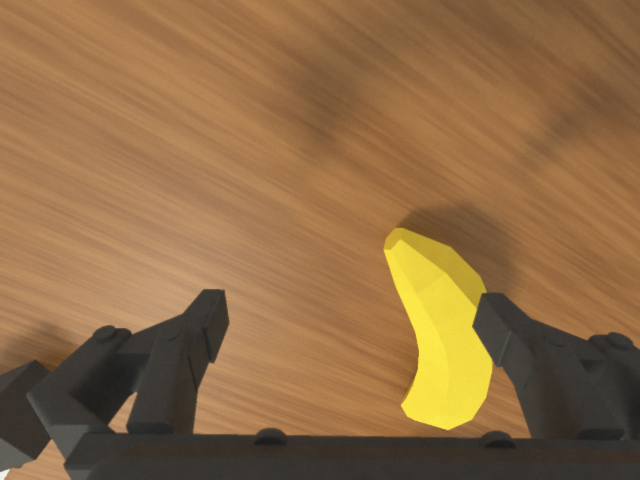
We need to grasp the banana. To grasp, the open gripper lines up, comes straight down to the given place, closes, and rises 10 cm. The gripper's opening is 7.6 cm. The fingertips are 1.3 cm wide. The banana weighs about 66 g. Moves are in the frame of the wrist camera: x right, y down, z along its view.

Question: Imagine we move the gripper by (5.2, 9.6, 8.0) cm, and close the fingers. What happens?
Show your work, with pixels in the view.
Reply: Open fingertips: (362, 448) and (498, 450)
Their height above the table: 1.8 cm
Way in: clear.
Between the pads: nothing. They close 1.5 cm to the side of it.
Answer: The fingers miss it, and close on air.
